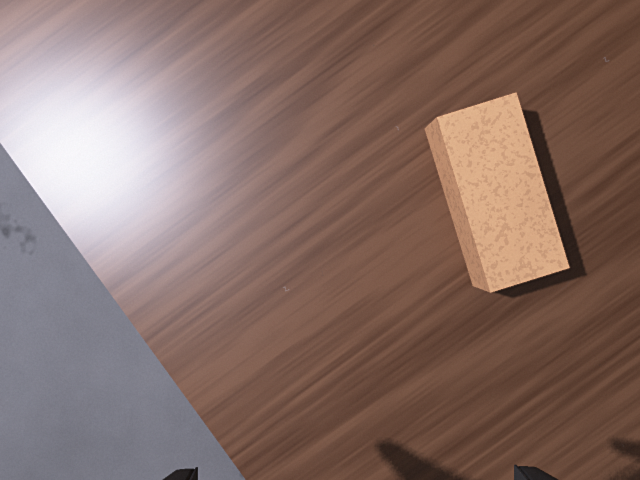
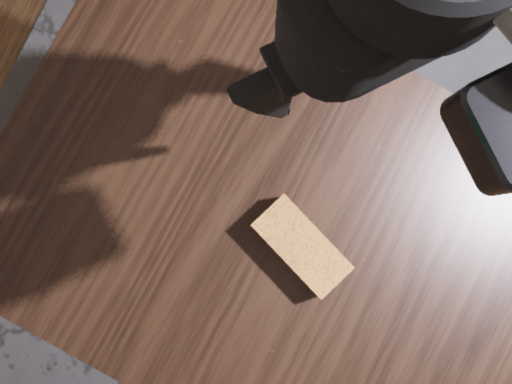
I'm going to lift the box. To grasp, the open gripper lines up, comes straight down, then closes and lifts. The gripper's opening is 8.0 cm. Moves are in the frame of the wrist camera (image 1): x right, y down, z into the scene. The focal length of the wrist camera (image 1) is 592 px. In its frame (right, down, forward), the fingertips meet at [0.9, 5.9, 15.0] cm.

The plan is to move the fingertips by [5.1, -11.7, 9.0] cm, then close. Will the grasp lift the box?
No

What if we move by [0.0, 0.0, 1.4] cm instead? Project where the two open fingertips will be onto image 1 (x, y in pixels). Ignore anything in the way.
[208, 454] and [497, 452]
